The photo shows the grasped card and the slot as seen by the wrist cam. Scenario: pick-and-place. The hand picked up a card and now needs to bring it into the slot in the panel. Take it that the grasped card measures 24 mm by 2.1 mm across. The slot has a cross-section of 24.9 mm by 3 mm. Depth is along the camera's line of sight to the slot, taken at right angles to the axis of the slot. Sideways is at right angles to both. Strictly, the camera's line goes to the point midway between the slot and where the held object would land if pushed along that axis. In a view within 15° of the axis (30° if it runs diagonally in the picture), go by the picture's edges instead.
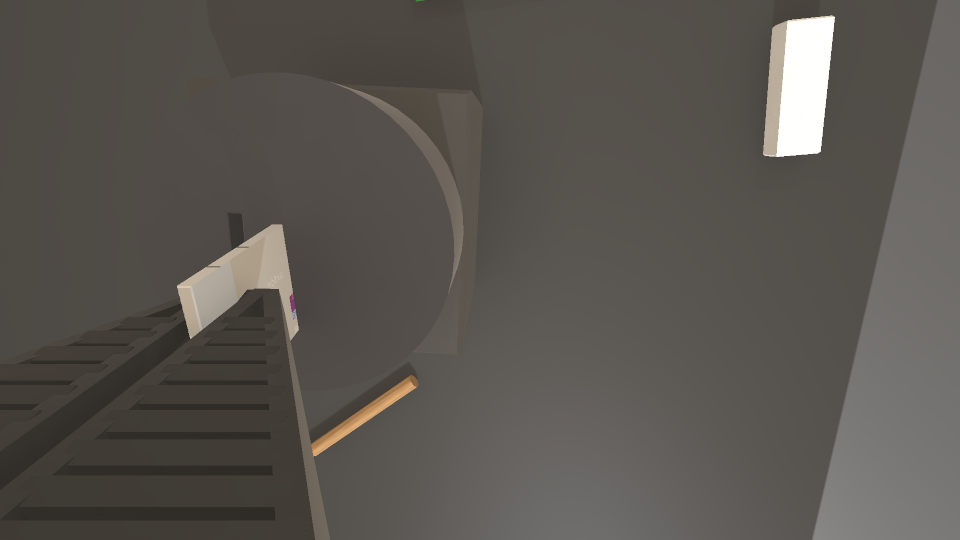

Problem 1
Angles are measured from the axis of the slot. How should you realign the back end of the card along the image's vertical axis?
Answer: Tilt it up
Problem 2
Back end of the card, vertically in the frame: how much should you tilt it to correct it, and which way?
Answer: 6°, up
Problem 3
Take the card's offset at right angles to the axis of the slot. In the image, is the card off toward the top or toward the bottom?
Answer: Bottom
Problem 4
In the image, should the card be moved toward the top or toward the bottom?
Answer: Top
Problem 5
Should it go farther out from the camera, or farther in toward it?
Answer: Farther out from the camera, 9.2 mm.
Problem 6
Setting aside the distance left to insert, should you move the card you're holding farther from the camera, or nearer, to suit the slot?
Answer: Farther
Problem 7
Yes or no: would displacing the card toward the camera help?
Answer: No
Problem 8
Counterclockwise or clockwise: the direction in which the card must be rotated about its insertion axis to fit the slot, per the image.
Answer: clockwise
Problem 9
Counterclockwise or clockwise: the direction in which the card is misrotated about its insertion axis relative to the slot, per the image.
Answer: counterclockwise
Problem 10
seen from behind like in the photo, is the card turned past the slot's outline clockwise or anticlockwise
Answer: anticlockwise
